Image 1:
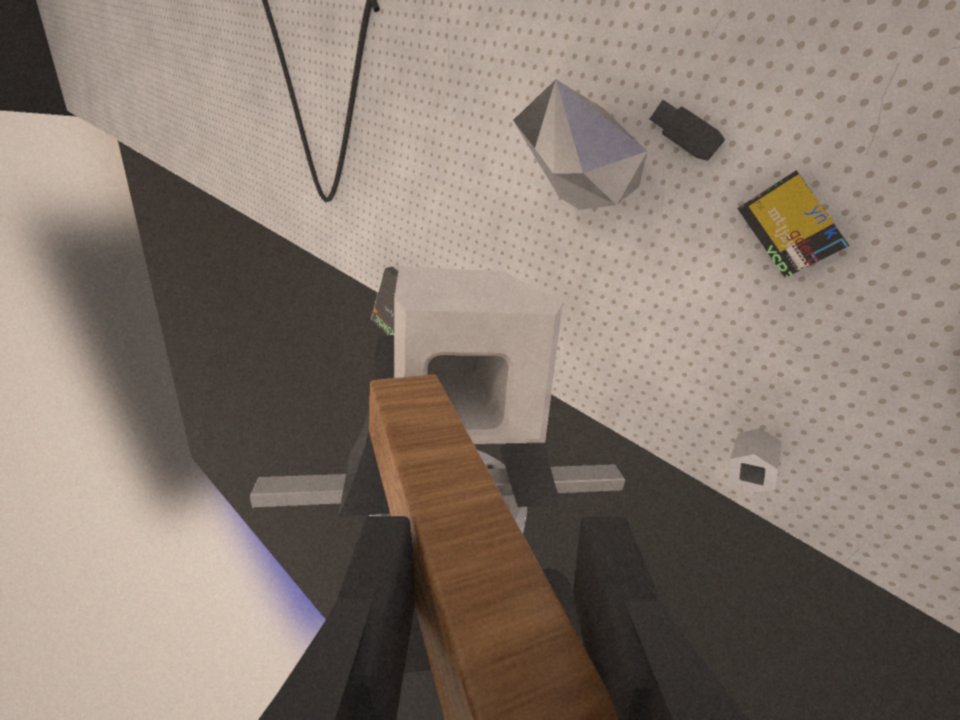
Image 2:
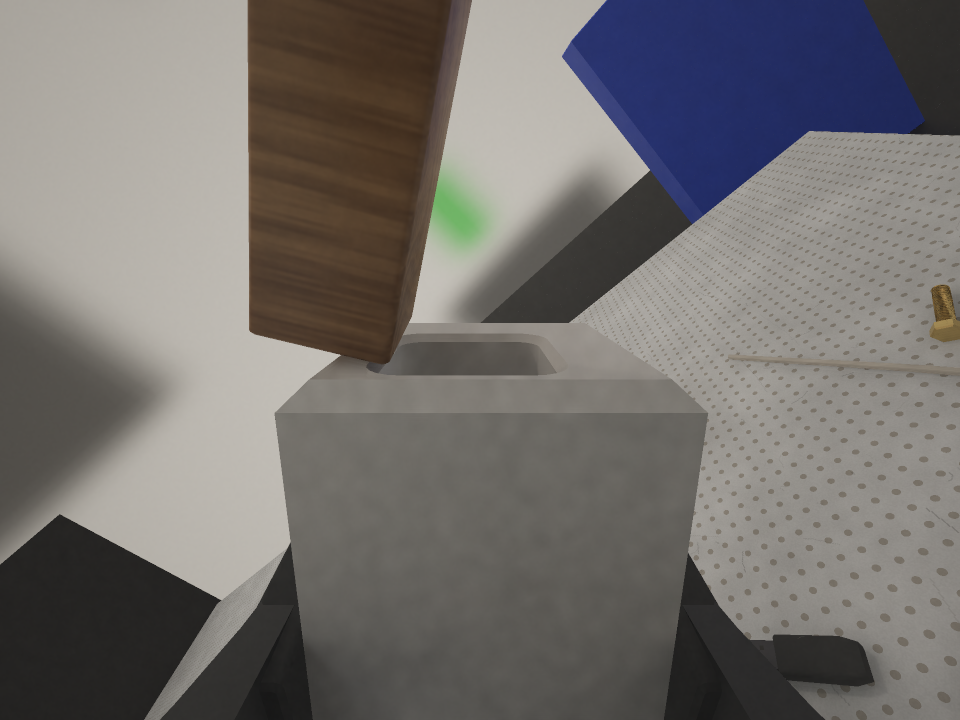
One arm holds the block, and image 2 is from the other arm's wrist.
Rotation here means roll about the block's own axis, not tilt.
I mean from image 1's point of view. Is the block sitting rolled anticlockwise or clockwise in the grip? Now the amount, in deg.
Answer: 10 degrees clockwise
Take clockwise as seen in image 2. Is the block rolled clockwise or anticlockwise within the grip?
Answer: Clockwise
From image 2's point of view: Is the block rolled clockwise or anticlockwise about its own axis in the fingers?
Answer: Clockwise
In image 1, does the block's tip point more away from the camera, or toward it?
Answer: Away
